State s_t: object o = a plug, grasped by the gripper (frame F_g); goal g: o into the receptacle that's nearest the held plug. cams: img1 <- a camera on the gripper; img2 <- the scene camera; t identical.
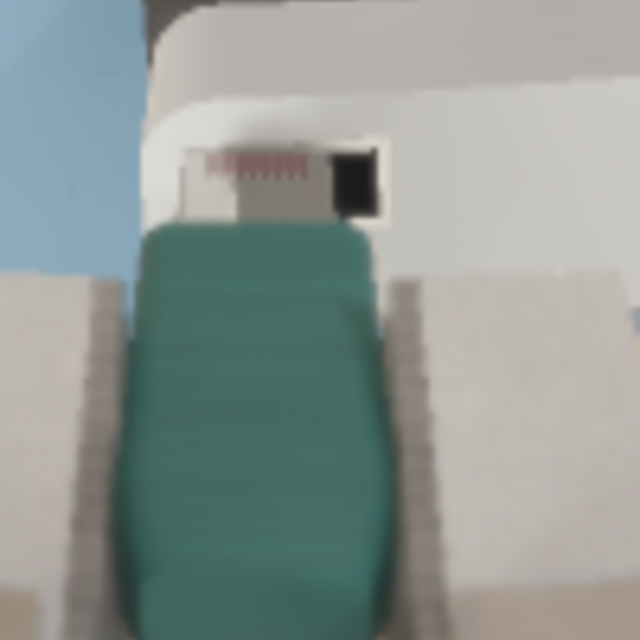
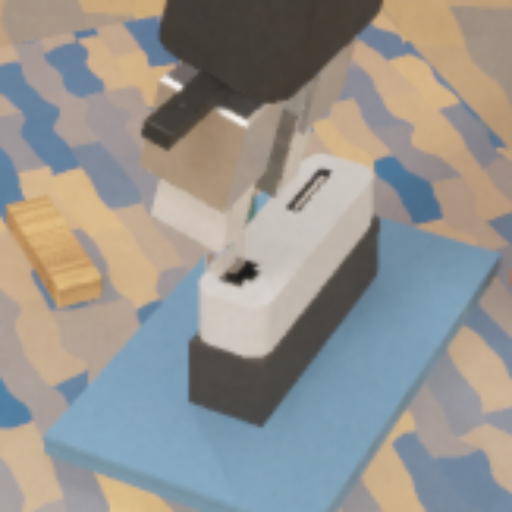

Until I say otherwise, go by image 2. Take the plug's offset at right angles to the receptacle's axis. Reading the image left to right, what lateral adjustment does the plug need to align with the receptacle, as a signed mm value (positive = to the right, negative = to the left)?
+5 mm

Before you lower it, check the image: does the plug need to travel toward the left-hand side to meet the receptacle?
No

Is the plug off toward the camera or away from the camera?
toward the camera
